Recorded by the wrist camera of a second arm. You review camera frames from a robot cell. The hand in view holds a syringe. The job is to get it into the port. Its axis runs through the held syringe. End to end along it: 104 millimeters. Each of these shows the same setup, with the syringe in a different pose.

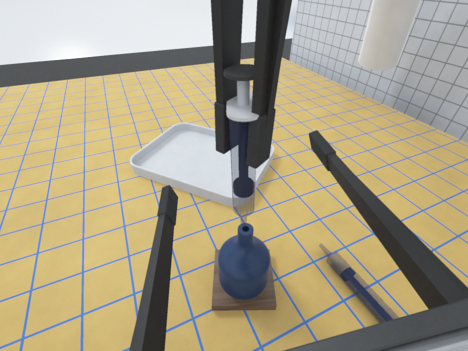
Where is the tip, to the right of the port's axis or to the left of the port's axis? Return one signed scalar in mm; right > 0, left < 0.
-2
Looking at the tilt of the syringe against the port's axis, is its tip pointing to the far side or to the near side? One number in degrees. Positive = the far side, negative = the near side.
2
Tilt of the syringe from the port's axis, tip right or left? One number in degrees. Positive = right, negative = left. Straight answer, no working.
2
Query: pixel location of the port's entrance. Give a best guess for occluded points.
(245, 228)
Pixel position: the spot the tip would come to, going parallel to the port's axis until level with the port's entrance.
(243, 231)

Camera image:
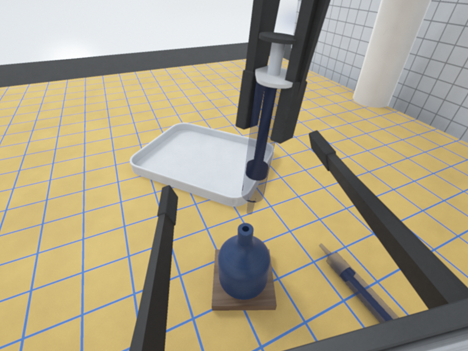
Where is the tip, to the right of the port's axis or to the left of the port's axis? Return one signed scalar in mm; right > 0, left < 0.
2
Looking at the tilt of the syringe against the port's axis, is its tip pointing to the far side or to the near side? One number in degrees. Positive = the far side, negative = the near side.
-2
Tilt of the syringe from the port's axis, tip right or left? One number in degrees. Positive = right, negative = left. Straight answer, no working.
-4
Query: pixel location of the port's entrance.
(245, 228)
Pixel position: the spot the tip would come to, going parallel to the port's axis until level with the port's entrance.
(248, 231)

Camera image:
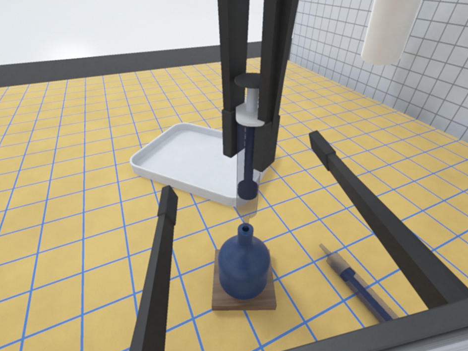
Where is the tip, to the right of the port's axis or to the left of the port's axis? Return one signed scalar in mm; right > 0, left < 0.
0
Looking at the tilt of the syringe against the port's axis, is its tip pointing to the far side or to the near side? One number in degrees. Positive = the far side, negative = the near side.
0
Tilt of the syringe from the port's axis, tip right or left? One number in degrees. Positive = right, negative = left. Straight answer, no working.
0
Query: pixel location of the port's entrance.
(245, 228)
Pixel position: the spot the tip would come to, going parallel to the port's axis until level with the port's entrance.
(245, 228)

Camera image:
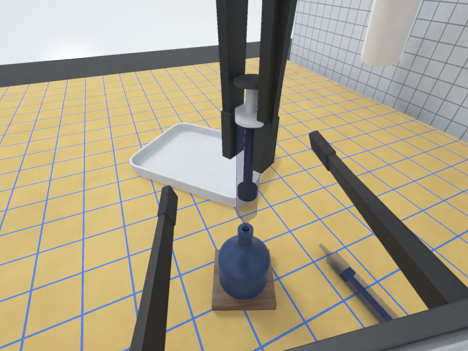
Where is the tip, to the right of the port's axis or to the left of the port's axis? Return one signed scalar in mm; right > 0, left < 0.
0
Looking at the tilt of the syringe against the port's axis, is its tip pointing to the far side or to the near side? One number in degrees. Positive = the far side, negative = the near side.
0
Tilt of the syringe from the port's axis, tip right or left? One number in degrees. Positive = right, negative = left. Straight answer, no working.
0
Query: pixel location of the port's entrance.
(245, 228)
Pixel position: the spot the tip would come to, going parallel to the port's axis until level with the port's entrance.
(245, 230)

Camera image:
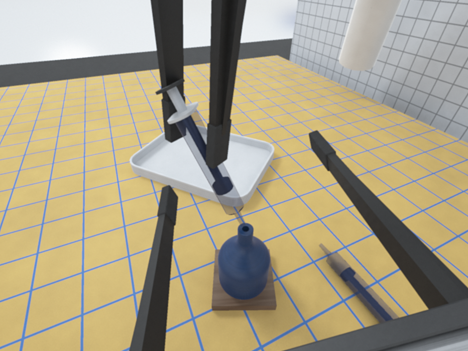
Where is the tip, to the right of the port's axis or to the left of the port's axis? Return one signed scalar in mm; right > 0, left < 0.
-2
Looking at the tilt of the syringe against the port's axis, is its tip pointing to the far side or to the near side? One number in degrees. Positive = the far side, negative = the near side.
-9
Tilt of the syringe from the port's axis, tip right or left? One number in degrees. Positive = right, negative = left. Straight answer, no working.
24
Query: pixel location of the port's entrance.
(245, 228)
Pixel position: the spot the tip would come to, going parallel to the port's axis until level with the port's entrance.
(243, 227)

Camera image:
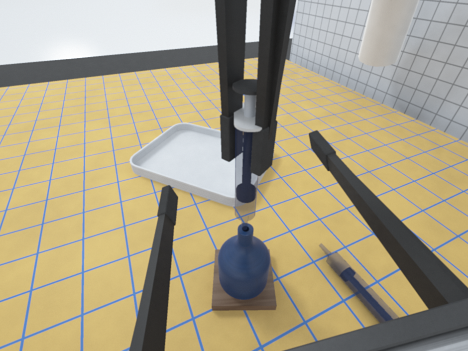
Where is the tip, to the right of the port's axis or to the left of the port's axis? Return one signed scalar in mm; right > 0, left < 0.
-1
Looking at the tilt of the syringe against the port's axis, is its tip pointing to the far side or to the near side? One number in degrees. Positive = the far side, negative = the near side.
0
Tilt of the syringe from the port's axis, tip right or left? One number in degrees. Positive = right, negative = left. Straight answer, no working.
0
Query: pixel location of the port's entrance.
(245, 228)
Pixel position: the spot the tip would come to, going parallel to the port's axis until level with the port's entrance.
(244, 228)

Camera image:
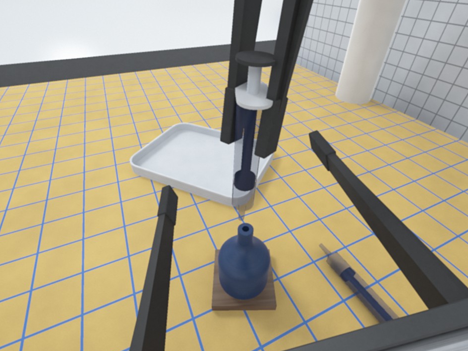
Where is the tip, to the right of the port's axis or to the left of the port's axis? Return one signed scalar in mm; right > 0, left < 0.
-4
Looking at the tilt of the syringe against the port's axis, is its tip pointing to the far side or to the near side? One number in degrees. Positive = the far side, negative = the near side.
1
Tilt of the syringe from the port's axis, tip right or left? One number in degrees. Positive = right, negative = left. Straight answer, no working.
-2
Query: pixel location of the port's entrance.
(245, 228)
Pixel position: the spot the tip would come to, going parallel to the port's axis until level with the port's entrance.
(240, 231)

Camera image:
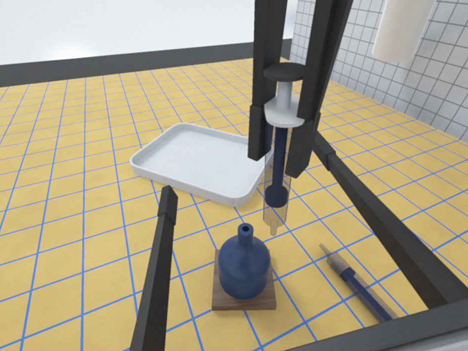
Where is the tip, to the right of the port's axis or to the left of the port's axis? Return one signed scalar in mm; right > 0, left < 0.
19
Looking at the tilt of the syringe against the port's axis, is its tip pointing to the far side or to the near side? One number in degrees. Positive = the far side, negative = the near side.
2
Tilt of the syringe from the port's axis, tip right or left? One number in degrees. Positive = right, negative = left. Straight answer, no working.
3
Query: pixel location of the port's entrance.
(245, 228)
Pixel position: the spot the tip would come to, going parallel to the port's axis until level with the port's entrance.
(271, 245)
